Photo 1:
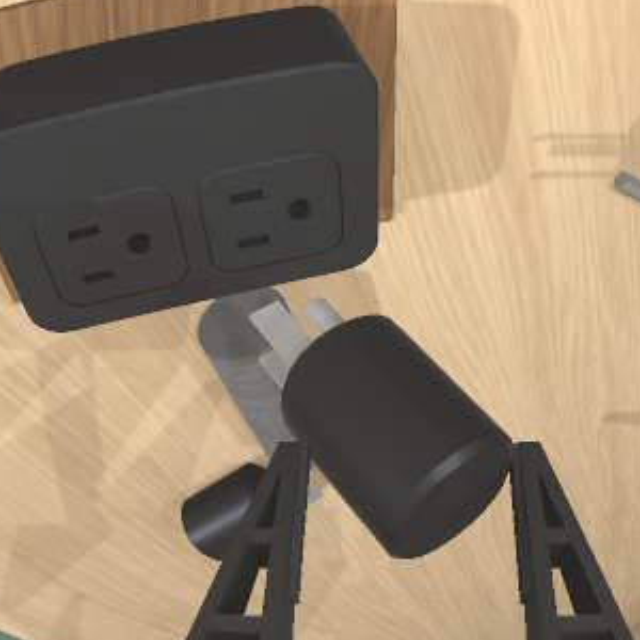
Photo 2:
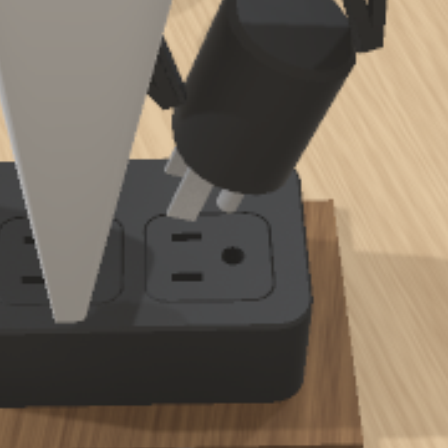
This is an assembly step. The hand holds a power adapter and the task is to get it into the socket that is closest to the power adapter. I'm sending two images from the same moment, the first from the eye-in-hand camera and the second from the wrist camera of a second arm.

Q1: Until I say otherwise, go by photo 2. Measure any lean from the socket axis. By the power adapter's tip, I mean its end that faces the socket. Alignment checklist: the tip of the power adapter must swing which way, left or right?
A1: right
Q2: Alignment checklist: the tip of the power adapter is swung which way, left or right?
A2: left
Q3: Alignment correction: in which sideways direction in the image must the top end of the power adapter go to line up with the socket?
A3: Left
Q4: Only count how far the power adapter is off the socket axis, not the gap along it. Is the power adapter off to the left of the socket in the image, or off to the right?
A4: It's off to the left.
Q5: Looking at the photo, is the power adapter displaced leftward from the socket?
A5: Yes
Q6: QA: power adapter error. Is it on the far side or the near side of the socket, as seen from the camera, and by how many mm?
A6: Near side, 6.2 mm
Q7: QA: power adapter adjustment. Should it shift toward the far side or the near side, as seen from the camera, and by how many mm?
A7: Far side, 6.2 mm
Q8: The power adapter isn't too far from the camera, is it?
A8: No, it isn't.
